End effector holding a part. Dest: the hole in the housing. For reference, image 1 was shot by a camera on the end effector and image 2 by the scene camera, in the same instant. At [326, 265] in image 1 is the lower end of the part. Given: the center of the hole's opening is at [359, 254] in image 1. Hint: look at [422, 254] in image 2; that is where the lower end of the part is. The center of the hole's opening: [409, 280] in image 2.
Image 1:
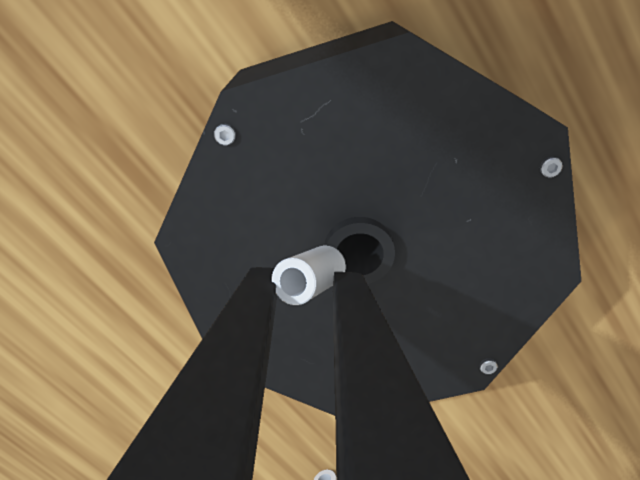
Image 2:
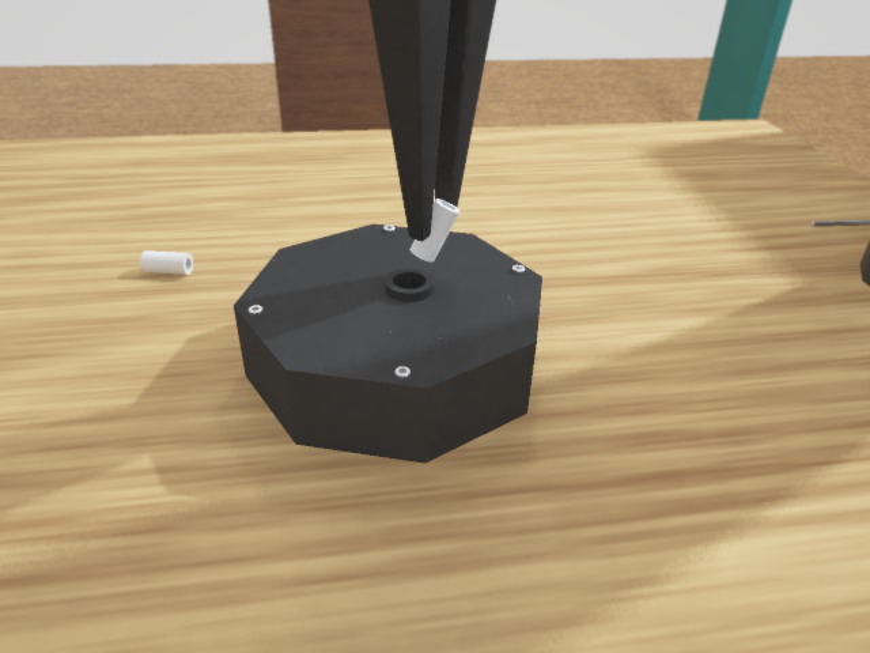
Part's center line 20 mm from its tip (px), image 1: [295, 280]
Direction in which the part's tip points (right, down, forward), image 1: [0.34, -0.12, 0.93]
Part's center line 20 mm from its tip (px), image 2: [446, 209]
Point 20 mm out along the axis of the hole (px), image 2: [409, 232]
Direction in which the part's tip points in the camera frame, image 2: [-0.45, 0.81, 0.36]
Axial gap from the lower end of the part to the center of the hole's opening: 6.9 mm
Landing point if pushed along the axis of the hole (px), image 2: [421, 270]
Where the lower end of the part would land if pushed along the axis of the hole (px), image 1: [325, 252]
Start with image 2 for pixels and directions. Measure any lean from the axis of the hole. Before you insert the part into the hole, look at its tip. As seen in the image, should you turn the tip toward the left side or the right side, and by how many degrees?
The right side, 26 degrees
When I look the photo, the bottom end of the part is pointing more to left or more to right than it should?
left
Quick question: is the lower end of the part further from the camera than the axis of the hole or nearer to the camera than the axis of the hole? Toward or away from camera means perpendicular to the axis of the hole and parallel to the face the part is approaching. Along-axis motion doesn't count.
Further
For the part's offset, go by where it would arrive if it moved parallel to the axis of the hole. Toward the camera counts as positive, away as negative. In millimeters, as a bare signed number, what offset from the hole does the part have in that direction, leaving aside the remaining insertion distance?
-7.6
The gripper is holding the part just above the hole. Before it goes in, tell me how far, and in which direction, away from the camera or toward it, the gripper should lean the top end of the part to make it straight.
9 degrees, toward the camera
